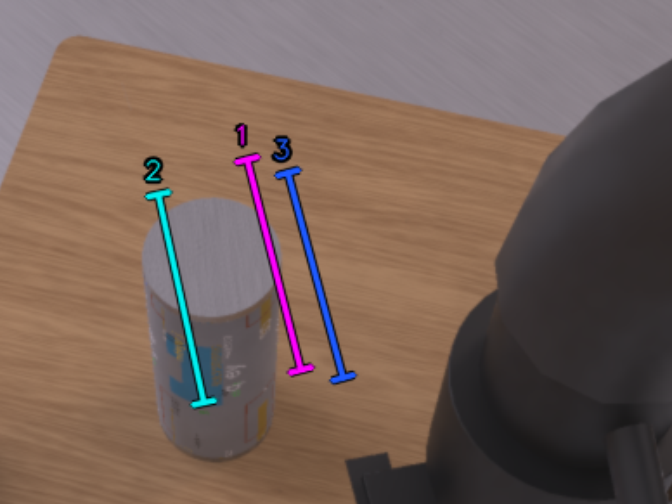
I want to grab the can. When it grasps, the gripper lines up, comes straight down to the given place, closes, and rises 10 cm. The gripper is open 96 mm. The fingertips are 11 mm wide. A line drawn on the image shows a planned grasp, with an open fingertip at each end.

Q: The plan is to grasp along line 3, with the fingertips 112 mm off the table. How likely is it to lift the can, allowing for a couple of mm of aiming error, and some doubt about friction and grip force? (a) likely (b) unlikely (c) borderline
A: b
